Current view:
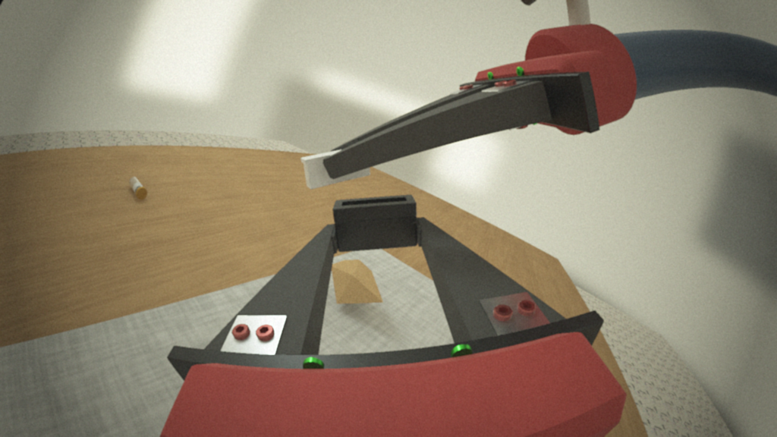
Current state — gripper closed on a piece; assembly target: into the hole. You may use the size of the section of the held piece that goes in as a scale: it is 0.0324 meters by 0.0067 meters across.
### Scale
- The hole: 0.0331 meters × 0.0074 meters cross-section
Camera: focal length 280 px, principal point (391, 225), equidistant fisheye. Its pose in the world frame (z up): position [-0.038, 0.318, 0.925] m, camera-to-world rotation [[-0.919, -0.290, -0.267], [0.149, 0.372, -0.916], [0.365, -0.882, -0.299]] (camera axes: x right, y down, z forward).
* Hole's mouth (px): (374, 201)
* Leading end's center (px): (339, 180)
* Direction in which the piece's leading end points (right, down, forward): [0.05, 0.90, 0.44]
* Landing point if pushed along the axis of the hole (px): (341, 203)

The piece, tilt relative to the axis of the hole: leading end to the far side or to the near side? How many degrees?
Far side, 4 degrees

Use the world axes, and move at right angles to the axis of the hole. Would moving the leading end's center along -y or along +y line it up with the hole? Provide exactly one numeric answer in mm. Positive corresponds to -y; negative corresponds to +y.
-1

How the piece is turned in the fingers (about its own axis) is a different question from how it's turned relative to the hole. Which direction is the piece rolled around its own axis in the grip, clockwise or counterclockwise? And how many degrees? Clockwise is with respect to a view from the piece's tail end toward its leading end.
Counterclockwise, 29 degrees

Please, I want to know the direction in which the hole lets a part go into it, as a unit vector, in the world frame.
[-0.41, 0.00, -0.91]

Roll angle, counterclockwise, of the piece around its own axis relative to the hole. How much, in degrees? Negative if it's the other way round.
29

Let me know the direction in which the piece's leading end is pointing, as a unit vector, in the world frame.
[-0.42, -0.06, -0.90]
